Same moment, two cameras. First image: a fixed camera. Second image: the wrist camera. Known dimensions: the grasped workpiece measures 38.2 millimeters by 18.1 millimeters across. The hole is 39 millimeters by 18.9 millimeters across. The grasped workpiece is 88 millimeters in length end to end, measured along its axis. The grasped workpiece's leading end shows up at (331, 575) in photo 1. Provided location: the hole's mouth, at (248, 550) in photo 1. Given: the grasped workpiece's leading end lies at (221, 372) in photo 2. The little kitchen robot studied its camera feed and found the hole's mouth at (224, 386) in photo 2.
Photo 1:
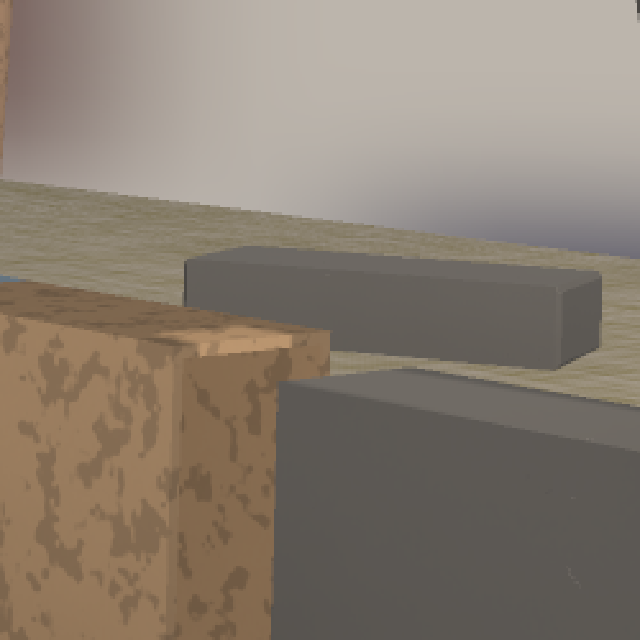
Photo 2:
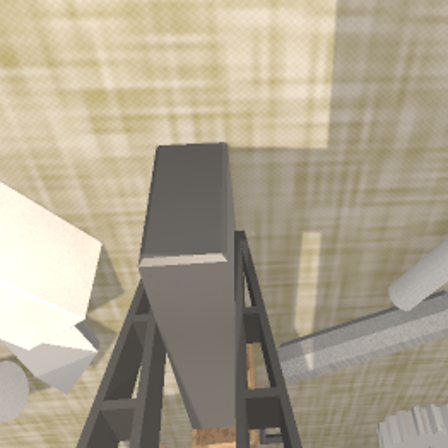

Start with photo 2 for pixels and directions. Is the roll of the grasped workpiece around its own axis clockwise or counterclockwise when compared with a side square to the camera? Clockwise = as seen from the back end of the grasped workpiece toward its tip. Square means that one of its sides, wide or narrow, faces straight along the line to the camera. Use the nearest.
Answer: clockwise
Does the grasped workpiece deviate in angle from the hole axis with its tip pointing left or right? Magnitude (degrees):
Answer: 0.0°
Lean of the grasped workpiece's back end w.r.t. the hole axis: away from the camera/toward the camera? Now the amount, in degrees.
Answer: 0.0°
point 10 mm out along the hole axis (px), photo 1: (323, 571)
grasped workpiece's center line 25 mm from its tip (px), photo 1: (543, 632)
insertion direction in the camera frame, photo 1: [-0.63, -0.03, 0.77]
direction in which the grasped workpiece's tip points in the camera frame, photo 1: [-0.64, -0.02, 0.77]
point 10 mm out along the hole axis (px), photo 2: (221, 374)
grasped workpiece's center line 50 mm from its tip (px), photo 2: (205, 289)
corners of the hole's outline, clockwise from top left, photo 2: (200, 339), (248, 336), (252, 440), (195, 445)
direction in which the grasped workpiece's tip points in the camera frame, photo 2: [0.00, 0.72, 0.70]
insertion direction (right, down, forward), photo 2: [0.00, 0.72, 0.70]
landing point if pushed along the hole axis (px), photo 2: (224, 386)
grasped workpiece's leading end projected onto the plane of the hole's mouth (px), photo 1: (247, 552)
